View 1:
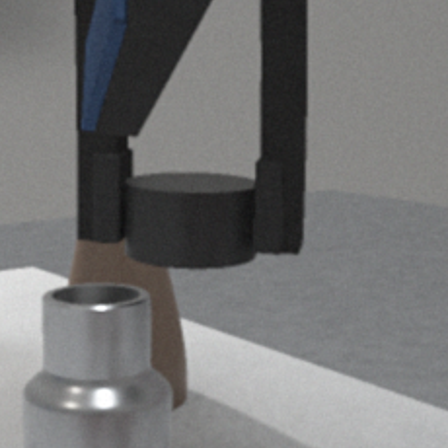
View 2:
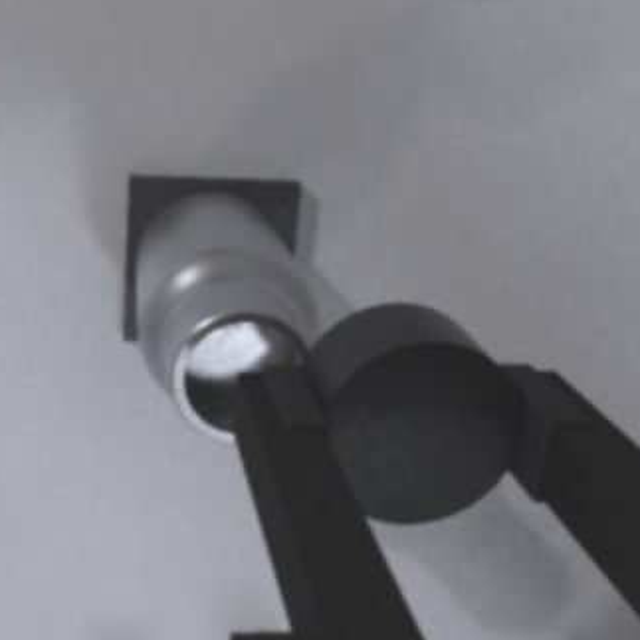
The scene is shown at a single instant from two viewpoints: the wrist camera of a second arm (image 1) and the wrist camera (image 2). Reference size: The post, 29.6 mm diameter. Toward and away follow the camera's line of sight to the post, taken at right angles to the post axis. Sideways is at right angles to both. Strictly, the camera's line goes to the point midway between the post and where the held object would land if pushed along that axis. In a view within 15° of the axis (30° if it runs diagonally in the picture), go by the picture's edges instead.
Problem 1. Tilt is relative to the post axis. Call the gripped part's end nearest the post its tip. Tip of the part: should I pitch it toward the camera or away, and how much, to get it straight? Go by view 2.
Away, 3°
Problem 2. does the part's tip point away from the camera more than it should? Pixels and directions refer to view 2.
no
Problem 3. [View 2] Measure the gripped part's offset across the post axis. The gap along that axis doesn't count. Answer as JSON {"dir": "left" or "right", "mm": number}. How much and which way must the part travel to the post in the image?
{"dir": "left", "mm": 24.1}
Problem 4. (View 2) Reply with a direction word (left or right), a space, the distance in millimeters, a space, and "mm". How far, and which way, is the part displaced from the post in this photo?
right 24.1 mm
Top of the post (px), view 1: (95, 294)
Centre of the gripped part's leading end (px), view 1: (190, 253)
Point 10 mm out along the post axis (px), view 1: (95, 258)
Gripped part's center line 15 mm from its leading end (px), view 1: (192, 197)
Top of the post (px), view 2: (243, 380)
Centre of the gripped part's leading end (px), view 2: (387, 389)
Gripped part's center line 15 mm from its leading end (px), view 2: (412, 426)
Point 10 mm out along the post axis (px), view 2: (249, 400)
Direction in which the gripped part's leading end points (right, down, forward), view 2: [-0.03, -0.39, 0.92]
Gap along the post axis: 11.4 mm
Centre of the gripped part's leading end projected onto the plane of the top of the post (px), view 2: (372, 366)
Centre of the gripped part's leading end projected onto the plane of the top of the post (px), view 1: (190, 296)
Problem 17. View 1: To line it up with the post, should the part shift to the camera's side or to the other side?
the other side
